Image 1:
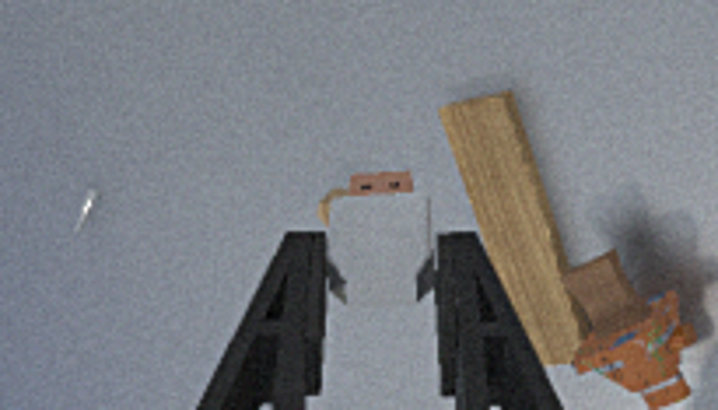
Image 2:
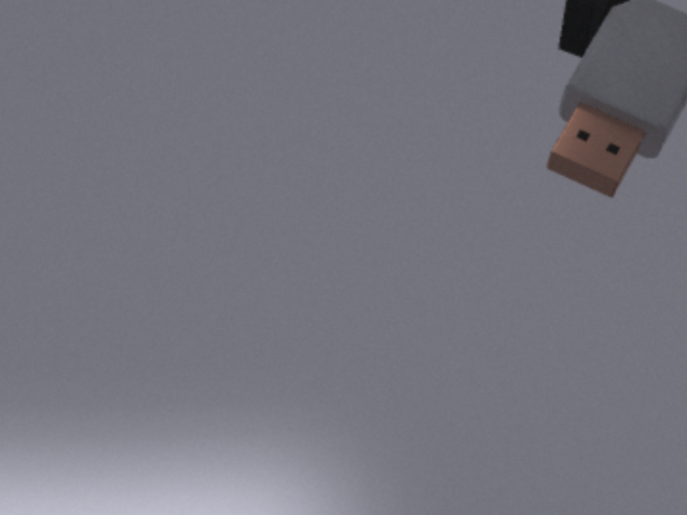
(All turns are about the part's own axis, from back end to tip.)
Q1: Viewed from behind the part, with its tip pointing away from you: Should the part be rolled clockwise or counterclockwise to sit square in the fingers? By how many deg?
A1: Clockwise, 5°
